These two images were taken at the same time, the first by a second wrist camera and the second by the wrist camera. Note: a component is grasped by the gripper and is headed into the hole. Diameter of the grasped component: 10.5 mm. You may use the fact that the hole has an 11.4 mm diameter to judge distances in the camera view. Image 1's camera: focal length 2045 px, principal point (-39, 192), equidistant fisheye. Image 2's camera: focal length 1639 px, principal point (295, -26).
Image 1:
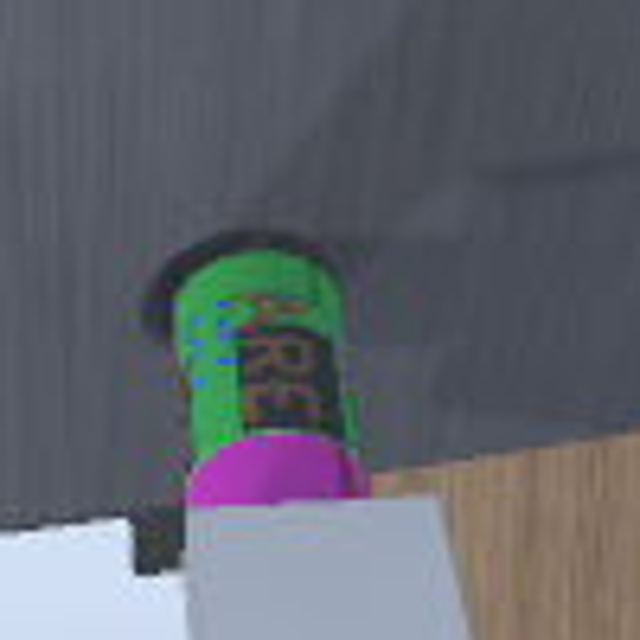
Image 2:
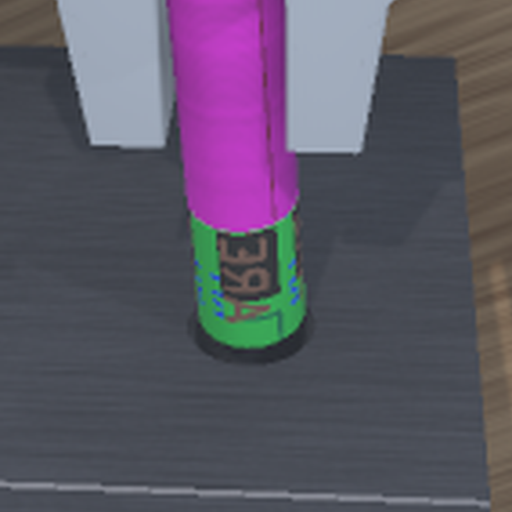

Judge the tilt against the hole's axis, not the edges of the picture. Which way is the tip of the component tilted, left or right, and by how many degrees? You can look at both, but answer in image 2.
Right, 3 degrees
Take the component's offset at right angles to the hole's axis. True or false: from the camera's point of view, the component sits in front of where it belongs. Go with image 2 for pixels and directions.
False
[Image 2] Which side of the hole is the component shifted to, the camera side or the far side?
The far side, 1.0 mm.
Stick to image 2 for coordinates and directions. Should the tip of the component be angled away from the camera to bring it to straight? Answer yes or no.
no
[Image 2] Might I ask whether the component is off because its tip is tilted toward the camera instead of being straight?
No
